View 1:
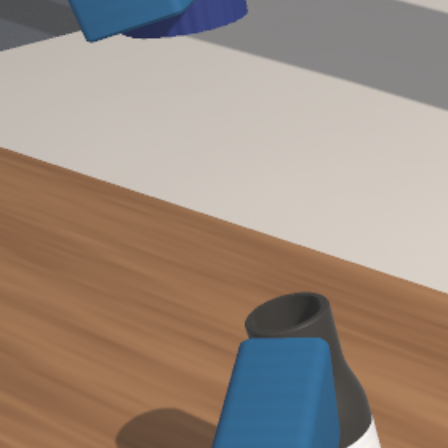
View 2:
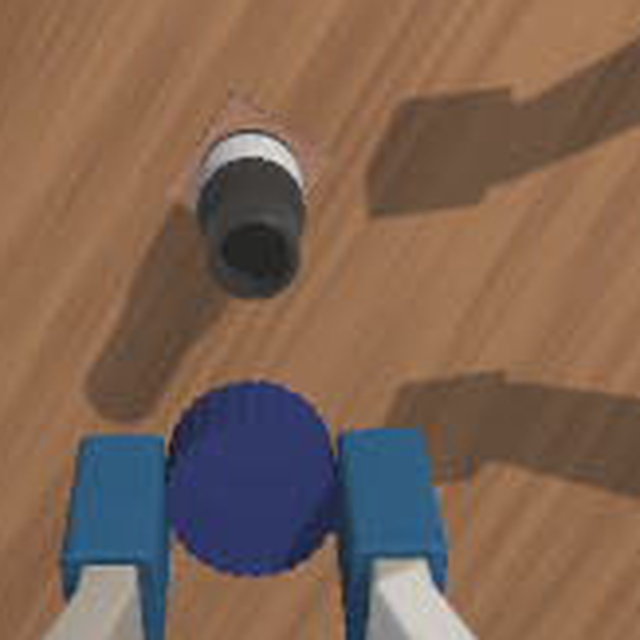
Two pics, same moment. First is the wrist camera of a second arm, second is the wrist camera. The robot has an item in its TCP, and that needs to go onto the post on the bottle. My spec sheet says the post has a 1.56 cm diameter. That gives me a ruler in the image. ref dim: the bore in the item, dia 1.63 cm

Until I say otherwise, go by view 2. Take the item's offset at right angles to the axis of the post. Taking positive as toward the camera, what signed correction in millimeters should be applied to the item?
+4.1 mm
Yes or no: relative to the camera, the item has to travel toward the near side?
Yes
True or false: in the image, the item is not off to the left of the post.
False
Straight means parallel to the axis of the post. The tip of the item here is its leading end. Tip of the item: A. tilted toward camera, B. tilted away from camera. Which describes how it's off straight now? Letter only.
B
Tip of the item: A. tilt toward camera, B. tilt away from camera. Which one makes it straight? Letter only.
A
